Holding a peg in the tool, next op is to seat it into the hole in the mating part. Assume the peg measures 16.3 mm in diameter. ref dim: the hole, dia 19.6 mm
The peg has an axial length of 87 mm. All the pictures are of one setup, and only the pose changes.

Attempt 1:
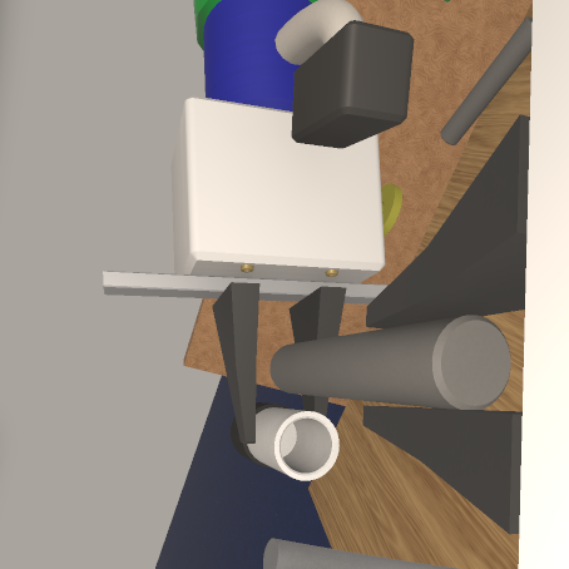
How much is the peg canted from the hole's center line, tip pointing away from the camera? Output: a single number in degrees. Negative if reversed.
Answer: -1
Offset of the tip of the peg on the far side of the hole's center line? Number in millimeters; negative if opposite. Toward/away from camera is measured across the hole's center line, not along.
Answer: -12
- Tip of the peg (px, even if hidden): [292, 368]

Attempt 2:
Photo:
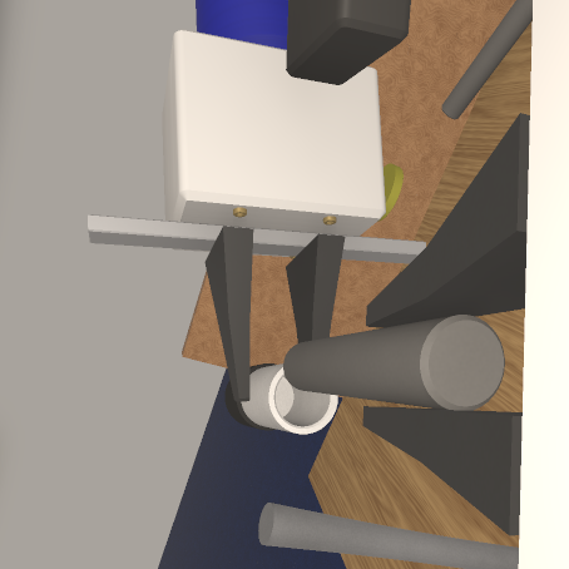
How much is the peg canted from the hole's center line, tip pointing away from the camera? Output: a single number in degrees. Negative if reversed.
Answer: 3
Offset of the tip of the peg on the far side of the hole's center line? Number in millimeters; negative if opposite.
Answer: 1
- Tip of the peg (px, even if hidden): [306, 366]

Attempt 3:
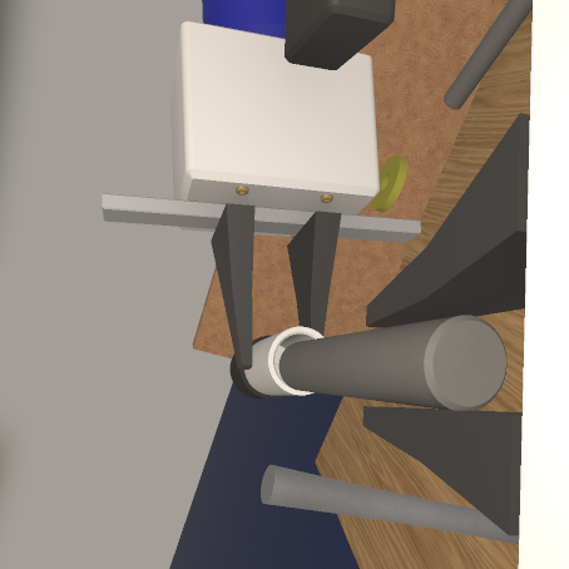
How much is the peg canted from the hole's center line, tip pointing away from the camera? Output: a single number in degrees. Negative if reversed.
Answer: 1
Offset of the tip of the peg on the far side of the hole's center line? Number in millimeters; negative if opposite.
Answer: -5
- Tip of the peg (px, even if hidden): [301, 366]

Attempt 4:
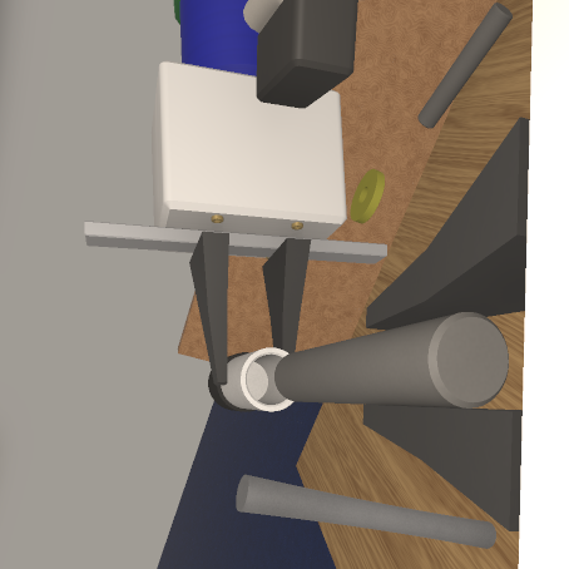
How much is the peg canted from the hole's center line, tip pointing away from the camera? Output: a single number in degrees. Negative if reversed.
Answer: 0
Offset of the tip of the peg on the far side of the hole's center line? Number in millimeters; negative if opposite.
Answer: 0
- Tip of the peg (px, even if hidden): [296, 377]

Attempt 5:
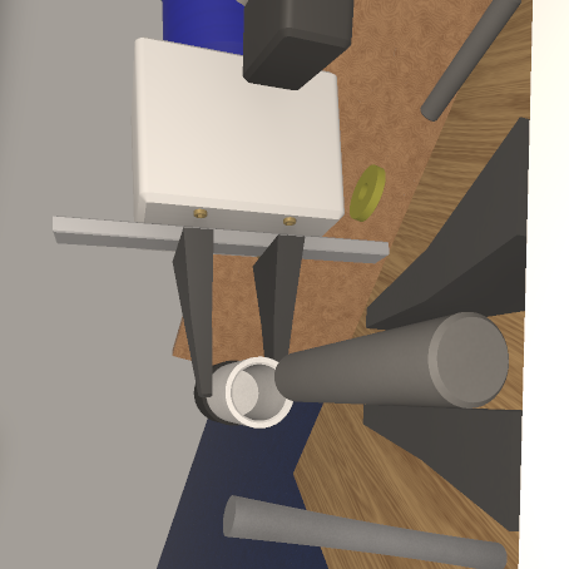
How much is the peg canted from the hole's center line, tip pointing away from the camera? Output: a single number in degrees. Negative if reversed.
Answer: 0
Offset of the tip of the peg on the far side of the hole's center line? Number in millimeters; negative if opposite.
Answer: 10
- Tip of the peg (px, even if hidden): [296, 377]

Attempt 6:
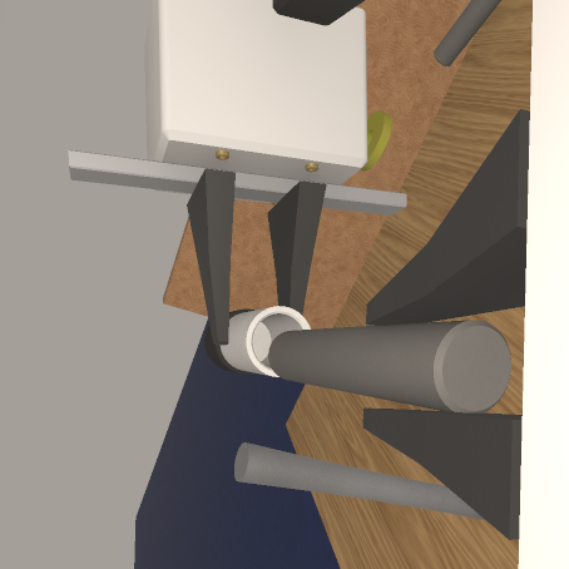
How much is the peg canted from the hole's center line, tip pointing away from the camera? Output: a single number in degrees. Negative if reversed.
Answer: 0
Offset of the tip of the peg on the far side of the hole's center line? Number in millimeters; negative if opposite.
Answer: 0
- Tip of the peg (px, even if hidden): [290, 355]

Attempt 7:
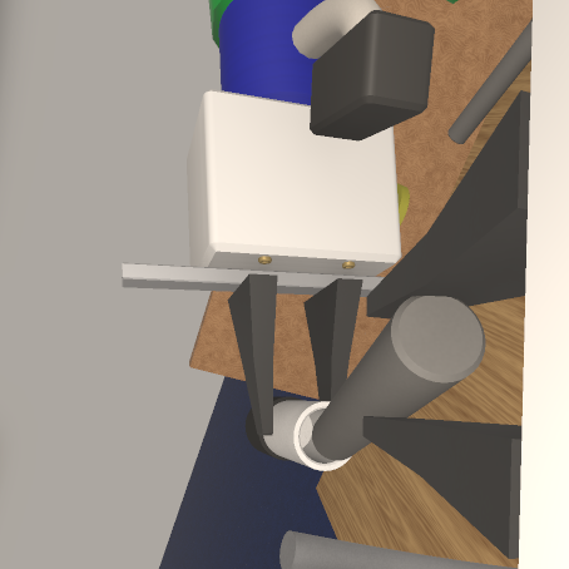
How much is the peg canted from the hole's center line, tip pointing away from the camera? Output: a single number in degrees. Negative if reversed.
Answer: 15
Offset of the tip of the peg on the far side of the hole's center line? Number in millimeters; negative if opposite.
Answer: -2
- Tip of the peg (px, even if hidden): [335, 436]

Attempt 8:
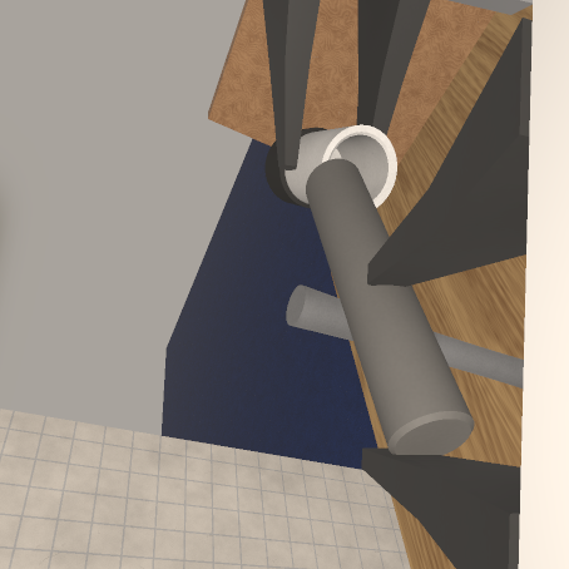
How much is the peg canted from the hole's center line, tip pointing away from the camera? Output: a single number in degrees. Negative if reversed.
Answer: 3
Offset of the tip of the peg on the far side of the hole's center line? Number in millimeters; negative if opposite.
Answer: -10
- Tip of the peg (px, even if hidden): [332, 184]
